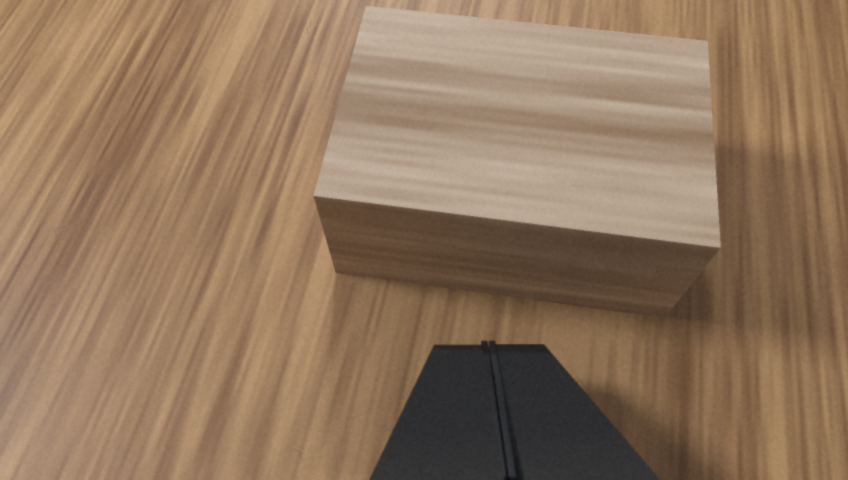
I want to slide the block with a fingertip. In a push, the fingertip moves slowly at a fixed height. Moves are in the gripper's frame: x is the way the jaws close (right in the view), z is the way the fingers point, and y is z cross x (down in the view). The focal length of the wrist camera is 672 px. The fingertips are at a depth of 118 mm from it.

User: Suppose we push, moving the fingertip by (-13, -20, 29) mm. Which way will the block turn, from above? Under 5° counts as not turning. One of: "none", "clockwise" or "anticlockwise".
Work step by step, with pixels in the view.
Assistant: The push goes from (487, 362) to (416, 194).
In the view, it goes mostly up.
The center of mass is at (514, 161). Projected to the push's height, it's at (511, 175).
The push's line passes left of the center of mass.
Pushing up, left of the center of mass, turns it clockwise.
Answer: clockwise

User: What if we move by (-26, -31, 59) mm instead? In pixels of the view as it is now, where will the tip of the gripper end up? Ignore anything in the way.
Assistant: (359, 102)

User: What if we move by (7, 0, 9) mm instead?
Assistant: (521, 332)

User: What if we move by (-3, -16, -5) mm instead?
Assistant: (475, 298)
